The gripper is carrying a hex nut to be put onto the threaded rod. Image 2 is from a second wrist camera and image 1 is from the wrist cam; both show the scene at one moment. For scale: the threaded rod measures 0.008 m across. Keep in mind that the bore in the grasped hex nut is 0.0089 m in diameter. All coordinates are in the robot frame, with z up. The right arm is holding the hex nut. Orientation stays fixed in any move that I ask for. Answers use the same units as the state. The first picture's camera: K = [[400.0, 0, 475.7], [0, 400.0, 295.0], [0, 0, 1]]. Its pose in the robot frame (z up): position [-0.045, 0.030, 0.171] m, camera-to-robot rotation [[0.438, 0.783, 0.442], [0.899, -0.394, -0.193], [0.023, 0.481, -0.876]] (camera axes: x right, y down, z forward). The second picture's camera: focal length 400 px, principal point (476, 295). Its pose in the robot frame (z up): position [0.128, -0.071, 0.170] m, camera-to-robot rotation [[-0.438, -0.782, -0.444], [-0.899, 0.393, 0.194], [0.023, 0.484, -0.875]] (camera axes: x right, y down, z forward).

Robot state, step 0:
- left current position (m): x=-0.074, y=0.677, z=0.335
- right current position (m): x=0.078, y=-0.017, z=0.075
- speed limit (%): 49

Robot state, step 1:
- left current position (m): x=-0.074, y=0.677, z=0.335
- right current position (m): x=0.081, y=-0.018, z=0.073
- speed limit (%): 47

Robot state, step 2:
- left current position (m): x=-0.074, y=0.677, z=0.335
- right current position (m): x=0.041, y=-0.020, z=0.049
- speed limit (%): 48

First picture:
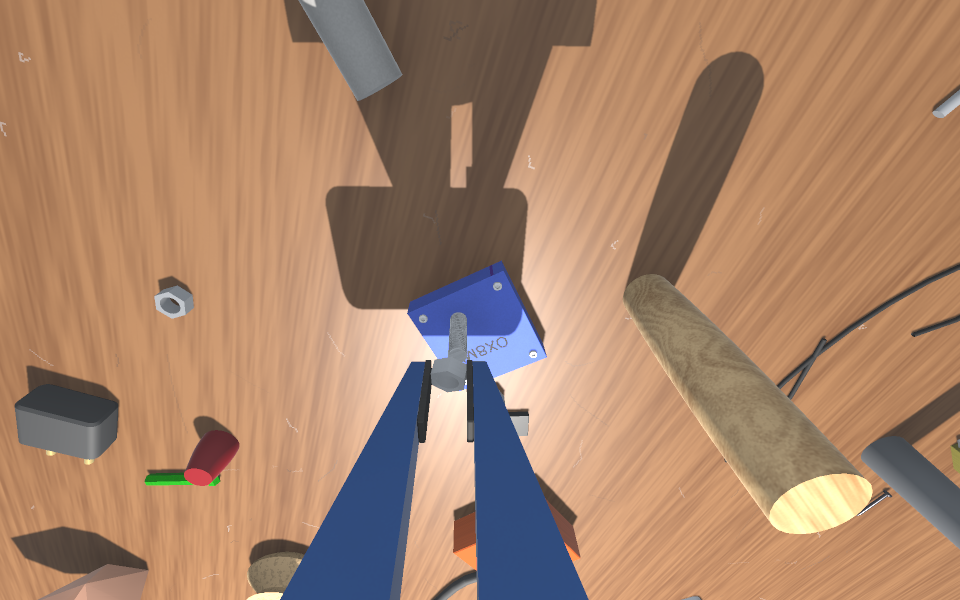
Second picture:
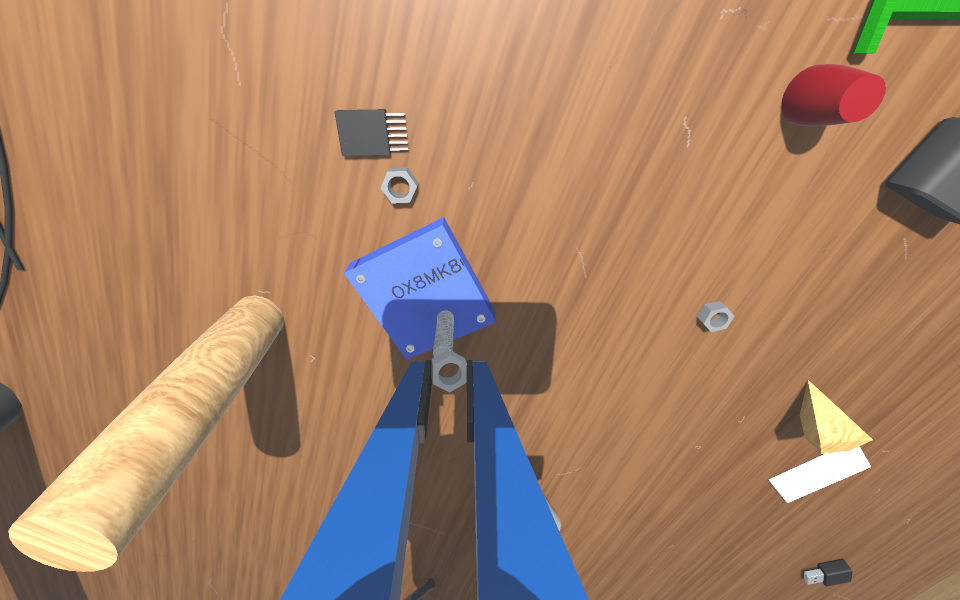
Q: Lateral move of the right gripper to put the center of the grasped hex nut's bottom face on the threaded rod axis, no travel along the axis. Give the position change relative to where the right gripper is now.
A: x=0.001, y=0.002, z=0.000
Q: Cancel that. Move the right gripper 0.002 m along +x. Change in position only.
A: x=0.002, y=0.000, z=0.000
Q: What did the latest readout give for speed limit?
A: 48%
